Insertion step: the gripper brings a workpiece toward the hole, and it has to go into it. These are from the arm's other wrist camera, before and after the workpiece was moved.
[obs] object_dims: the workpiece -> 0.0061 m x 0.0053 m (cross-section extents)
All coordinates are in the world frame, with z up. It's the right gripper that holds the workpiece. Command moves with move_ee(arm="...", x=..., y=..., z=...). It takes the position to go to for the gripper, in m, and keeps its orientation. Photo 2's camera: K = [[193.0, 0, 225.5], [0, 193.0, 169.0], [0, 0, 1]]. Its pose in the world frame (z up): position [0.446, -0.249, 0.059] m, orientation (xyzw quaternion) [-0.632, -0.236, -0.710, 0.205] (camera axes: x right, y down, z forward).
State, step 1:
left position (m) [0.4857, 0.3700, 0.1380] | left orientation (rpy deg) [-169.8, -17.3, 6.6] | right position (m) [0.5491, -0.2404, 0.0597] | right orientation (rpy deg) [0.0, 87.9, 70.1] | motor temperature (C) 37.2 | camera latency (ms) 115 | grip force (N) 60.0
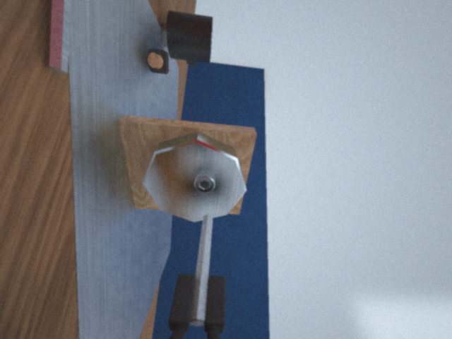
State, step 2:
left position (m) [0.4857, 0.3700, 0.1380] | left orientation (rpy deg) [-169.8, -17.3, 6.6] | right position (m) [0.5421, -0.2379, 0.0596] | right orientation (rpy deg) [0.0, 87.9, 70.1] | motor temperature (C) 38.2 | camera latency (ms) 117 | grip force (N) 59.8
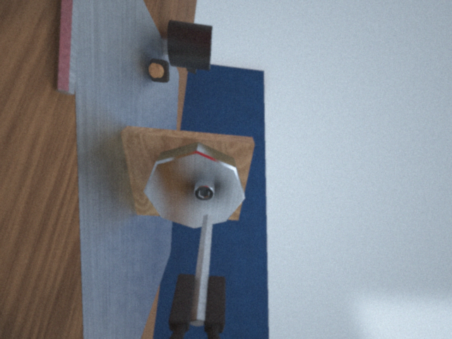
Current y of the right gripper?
-0.2379 m
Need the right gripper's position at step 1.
[0.5491, -0.2404, 0.0597]
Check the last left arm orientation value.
[-169.8, -17.3, 6.6]
